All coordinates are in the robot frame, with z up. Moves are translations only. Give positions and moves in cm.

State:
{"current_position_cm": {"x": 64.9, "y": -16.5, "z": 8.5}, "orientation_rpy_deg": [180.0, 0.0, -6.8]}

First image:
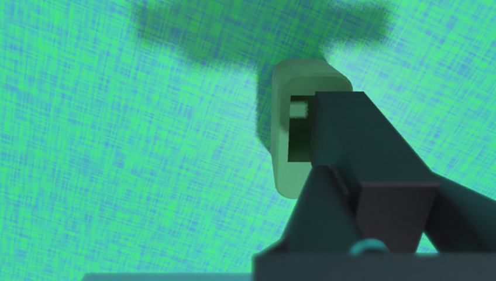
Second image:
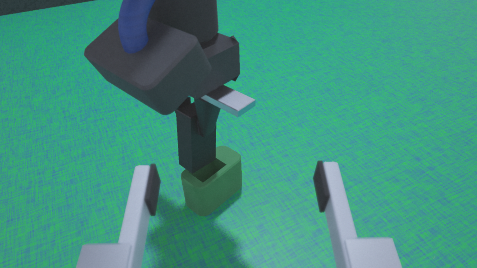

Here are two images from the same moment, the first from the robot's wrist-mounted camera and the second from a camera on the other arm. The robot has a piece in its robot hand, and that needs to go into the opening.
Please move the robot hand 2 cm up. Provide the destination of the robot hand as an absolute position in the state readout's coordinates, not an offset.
{"x": 64.9, "y": -16.5, "z": 10.5}
